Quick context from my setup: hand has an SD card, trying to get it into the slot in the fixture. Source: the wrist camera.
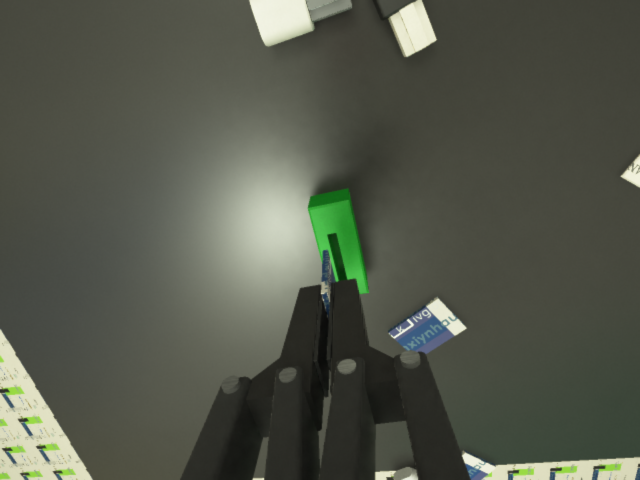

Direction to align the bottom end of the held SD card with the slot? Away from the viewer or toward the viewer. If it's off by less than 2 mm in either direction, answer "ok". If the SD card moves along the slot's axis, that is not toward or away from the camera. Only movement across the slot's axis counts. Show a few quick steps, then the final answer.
Leading end at (331, 275), slot at (338, 260)
Gap along the axis ≈ 14.1 mm
Pushed straight in, it lands at (332, 259)
Its miss has a component of 0.4 px toward the viewer
Scale that way ≈ 2.02 px/mm
Offset = 0.4 / 2.02 = 0.2 mm
Answer: ok
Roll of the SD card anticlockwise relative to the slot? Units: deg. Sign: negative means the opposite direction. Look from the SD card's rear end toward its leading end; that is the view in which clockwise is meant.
0
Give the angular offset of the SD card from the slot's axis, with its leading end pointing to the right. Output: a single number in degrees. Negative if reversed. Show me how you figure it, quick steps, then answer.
Leading end at (331, 275)
10 mm back along its center line: (332, 288)
If it were straight, that would be at (331, 288)
The difference has a component of 0.8 px to the right
At about 2.61 px/mm, that's 0.8 / 2.61 = 0.3 mm
Its rear end leans asin(0.3 / 10) = 2° that way, so its leading end points to the left
Answer: -2
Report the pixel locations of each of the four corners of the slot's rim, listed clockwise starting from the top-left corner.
(327, 234), (336, 232), (348, 284), (339, 285)
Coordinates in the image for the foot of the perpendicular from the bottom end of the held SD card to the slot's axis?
(337, 276)
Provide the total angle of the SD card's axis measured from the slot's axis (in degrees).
2°
